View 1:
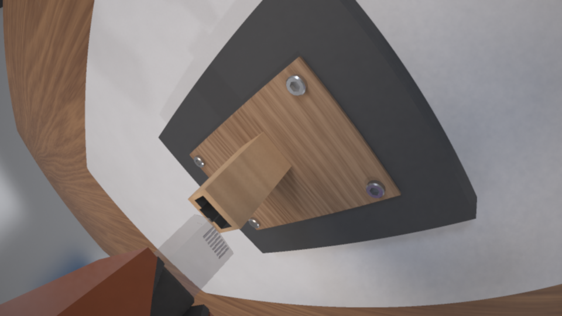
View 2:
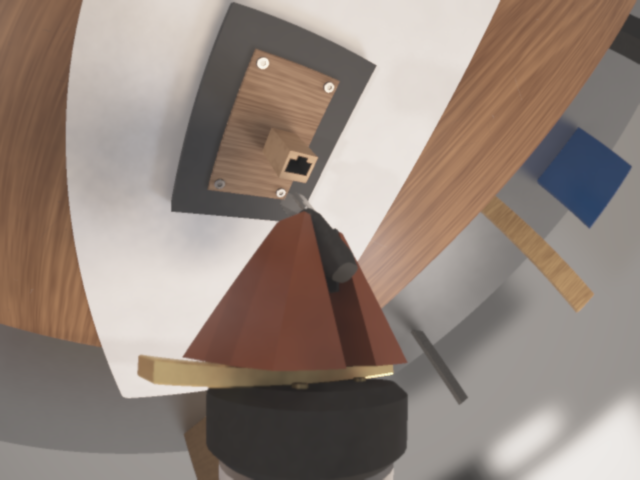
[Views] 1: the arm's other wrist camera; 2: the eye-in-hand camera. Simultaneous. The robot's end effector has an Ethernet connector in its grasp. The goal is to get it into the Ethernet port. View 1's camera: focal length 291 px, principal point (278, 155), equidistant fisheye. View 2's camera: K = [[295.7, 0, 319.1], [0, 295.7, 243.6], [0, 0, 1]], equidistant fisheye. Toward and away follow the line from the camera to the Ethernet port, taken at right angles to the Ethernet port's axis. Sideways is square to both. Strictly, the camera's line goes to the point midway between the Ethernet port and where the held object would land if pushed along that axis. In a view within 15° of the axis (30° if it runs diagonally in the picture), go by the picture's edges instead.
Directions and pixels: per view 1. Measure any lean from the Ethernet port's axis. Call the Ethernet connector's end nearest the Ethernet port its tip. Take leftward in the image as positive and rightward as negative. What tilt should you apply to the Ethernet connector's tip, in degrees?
3°
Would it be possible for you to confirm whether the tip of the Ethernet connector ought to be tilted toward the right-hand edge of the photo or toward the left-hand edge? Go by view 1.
It ought to be tilted toward the left-hand edge.
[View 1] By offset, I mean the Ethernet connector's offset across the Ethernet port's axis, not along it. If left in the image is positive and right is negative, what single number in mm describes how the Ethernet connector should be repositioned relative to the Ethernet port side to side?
+3.9 mm
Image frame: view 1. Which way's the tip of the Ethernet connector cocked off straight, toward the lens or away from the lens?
Toward
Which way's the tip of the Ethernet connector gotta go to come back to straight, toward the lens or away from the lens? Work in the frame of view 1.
Away
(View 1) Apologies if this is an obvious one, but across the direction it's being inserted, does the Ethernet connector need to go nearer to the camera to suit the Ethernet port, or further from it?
further
